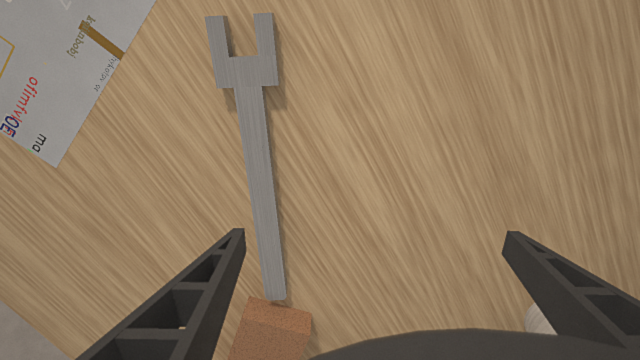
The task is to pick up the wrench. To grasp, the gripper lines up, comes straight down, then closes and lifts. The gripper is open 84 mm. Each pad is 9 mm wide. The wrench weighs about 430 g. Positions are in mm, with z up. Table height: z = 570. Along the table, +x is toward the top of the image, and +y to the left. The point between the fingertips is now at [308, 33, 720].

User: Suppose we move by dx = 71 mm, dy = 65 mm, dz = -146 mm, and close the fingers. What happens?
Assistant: It swings in the fingers, since they grip too far from its center of mass.
